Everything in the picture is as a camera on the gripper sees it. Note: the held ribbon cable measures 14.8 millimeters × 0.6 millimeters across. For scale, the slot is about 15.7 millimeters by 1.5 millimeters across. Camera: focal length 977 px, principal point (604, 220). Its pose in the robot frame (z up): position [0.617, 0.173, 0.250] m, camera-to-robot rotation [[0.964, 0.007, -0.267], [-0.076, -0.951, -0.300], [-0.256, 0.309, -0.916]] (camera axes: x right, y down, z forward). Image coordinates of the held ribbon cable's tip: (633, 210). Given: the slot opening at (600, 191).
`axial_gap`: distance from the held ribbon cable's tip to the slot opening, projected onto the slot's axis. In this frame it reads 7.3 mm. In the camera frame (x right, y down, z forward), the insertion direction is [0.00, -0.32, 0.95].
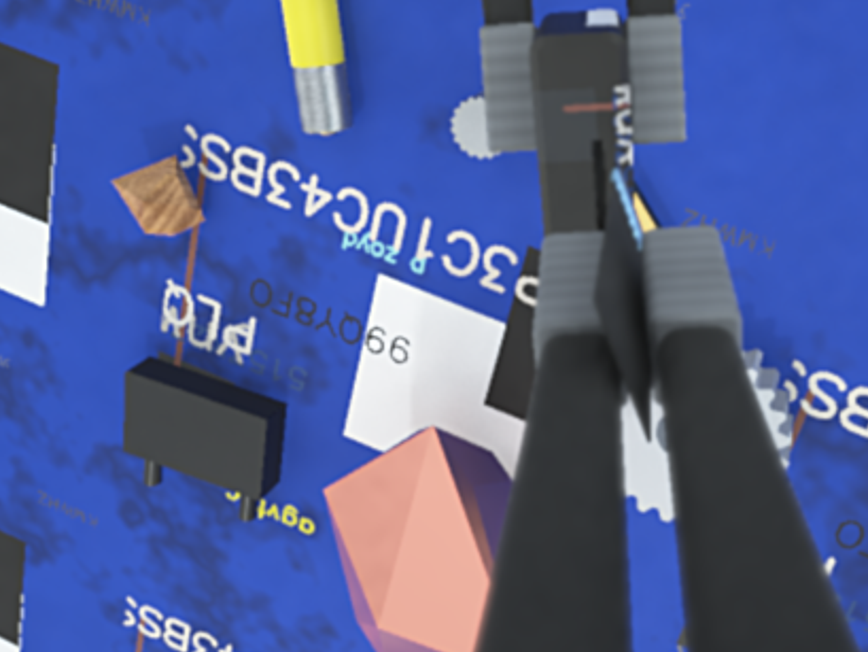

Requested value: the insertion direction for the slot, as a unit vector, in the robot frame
[-0.26, 0.02, -0.97]

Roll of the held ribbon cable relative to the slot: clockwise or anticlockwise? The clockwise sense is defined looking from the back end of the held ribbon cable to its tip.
Anticlockwise

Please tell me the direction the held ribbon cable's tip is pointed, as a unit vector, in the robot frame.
[-0.21, -0.02, -0.98]

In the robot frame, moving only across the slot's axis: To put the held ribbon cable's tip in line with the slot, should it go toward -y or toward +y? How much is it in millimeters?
0.9 mm +y

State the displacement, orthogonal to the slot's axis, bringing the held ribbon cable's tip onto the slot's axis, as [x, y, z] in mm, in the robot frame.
[-4.5, 0.9, 1.2]

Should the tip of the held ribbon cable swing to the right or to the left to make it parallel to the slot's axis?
Left

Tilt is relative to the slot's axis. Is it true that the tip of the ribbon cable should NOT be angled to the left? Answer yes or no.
no

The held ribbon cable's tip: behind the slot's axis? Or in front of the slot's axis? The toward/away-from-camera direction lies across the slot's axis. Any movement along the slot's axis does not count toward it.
Behind

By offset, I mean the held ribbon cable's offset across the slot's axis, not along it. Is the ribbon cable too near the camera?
No

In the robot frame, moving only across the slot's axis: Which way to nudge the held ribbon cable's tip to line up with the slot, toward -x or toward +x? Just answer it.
-x

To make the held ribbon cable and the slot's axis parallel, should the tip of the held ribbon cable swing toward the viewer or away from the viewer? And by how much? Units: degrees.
2° toward

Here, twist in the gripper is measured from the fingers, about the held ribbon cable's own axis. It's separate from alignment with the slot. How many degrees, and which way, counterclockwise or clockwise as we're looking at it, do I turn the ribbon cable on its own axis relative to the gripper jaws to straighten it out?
17 degrees clockwise

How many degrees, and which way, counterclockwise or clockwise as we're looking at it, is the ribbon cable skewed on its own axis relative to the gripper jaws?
17 degrees counterclockwise
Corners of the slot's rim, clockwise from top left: (592, 141), (602, 140), (608, 241), (598, 241)
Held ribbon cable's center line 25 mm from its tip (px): (629, 268)
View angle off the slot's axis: 17°
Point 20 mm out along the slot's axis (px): (600, 236)
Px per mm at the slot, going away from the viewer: 6.4
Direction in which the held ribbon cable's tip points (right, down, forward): [0.05, -0.29, 0.96]
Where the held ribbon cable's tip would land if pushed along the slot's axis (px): (632, 195)
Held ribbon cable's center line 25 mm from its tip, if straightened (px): (640, 275)
